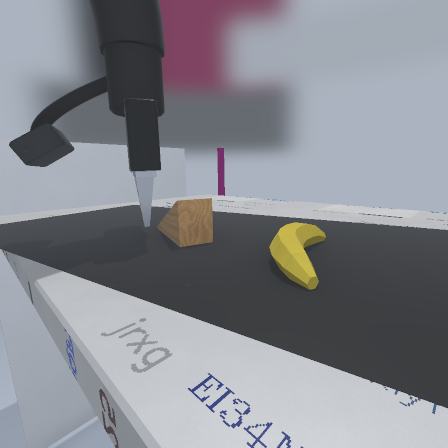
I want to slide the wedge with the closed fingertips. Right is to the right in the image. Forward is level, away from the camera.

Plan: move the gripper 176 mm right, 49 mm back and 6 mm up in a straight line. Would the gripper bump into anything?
Yes.
